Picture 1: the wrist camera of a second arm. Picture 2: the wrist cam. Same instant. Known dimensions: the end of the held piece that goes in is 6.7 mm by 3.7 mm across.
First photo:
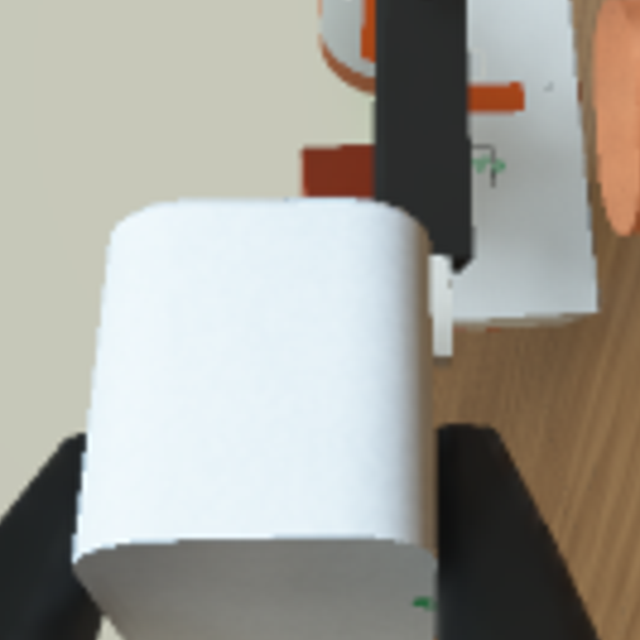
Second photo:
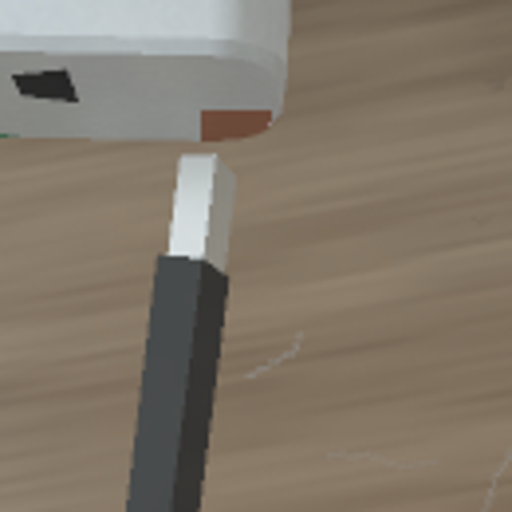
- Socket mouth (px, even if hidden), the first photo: (248, 323)
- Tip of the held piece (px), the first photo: (423, 360)
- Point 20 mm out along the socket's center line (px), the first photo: (259, 114)
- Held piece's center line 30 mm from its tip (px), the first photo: (421, 62)
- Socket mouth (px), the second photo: (45, 86)
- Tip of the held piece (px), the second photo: (207, 164)
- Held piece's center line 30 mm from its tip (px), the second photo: (165, 494)
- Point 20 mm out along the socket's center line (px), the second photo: (41, 343)
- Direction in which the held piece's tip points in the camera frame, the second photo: [0.13, -0.99, -0.02]
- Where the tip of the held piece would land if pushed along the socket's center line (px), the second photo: (207, 142)
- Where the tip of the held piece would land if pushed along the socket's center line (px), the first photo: (423, 380)
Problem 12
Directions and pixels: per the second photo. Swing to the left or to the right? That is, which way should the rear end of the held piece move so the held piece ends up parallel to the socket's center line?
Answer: Right
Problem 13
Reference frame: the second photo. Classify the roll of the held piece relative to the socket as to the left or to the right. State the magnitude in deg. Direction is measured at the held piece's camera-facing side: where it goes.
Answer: Left, 17°
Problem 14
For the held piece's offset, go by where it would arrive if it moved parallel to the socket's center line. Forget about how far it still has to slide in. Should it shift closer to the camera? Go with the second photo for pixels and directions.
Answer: Yes
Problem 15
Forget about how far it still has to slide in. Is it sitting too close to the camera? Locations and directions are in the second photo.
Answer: No
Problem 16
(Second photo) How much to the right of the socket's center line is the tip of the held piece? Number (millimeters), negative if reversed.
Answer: +13.6
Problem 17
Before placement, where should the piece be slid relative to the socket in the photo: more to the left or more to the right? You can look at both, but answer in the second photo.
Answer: It should be slid more to the left.
